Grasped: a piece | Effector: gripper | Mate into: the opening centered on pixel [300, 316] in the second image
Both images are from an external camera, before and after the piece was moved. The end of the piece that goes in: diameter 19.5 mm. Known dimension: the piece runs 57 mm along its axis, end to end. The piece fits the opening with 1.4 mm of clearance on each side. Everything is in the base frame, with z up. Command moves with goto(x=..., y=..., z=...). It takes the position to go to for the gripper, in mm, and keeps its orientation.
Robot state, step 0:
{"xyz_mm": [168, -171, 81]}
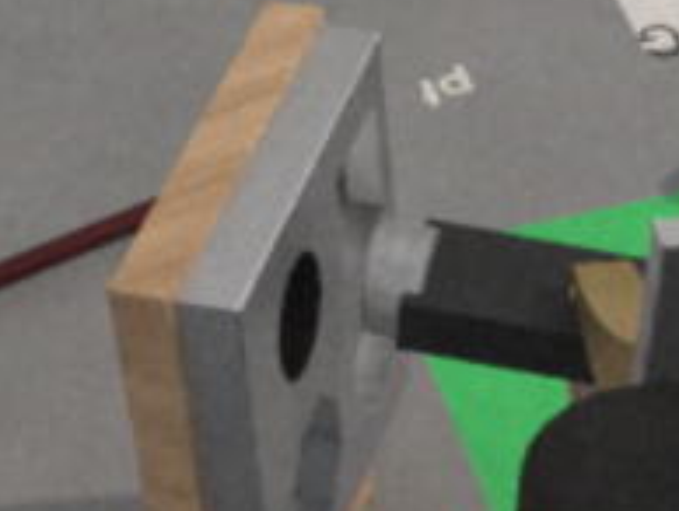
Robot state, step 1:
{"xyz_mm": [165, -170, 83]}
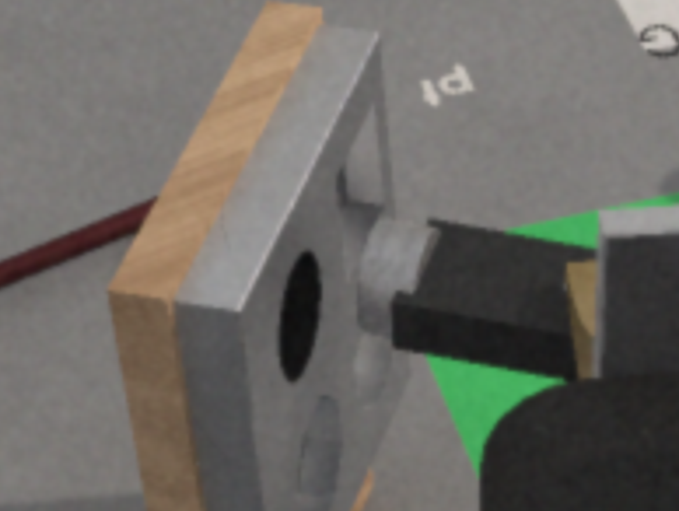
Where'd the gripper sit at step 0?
[168, -171, 81]
